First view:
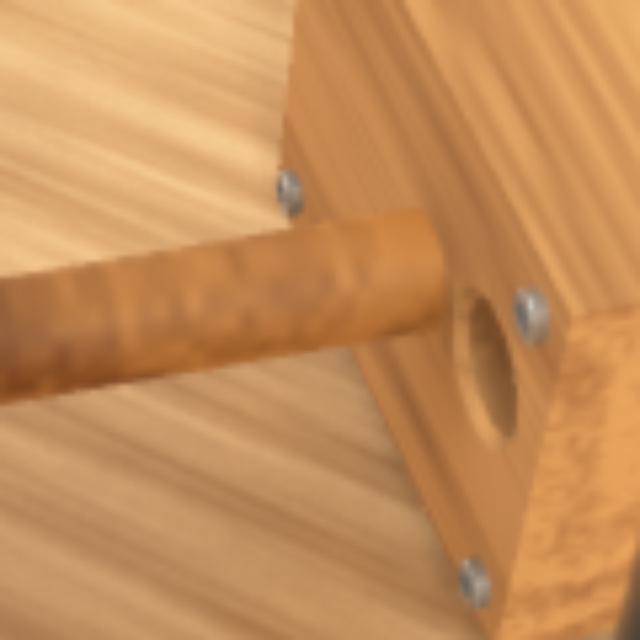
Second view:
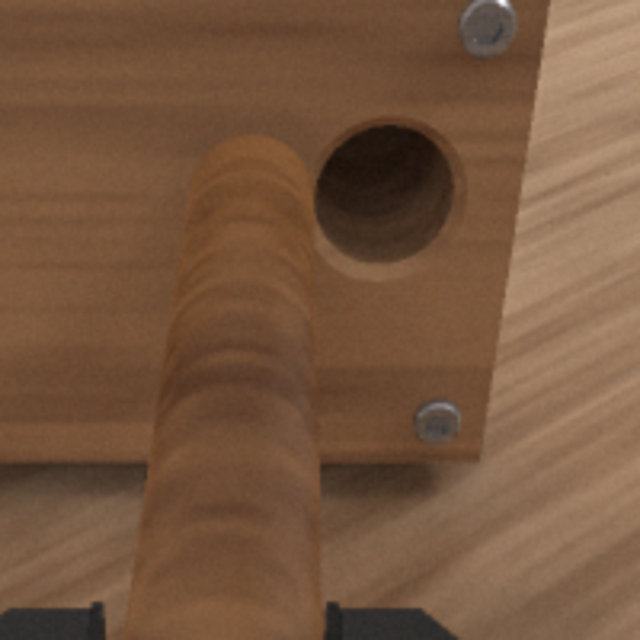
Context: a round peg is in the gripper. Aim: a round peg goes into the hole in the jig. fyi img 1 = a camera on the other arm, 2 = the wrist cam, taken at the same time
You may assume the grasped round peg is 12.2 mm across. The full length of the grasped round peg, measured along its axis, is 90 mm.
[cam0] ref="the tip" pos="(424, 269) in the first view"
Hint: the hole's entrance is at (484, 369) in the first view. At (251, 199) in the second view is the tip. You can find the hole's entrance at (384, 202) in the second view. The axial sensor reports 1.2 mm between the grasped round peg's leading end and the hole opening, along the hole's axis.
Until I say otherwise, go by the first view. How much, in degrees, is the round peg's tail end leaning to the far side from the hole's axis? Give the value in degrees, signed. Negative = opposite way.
1
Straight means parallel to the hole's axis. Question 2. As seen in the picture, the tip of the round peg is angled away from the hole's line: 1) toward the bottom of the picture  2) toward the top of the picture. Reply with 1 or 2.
1
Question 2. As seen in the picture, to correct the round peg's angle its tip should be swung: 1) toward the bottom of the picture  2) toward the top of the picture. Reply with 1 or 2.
2
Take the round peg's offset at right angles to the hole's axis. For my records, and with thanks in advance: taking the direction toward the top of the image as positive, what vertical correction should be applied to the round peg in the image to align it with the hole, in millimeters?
-10.7 mm
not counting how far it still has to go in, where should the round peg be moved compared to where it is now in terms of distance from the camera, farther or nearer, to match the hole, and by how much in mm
nearer, 7.7 mm
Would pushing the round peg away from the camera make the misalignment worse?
Yes
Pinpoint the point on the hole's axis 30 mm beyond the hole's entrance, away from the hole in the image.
(183, 437)
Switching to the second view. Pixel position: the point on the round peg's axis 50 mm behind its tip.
(234, 472)
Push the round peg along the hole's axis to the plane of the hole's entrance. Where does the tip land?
(250, 194)
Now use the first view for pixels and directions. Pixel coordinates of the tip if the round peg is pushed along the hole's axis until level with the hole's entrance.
(435, 266)
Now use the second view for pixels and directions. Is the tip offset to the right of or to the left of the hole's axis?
Left
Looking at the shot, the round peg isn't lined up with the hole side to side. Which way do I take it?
Right
